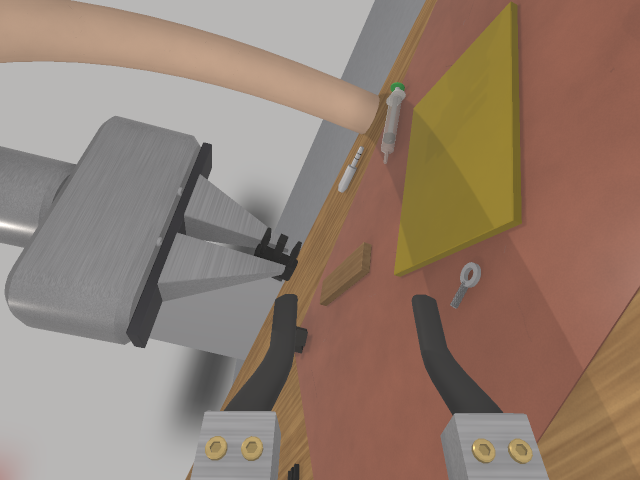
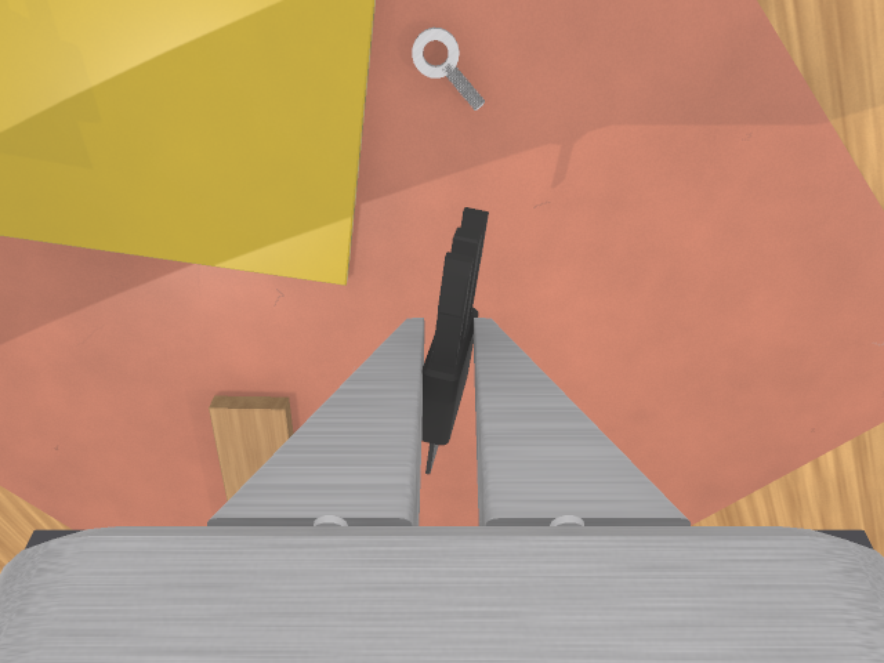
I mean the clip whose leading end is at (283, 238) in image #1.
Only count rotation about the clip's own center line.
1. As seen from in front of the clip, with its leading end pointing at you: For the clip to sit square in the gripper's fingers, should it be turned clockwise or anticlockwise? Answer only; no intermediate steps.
anticlockwise
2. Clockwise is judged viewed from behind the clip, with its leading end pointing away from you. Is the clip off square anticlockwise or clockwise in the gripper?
anticlockwise
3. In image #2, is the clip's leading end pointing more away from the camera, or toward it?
toward
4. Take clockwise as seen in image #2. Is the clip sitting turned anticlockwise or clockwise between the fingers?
clockwise
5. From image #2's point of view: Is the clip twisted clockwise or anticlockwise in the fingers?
clockwise
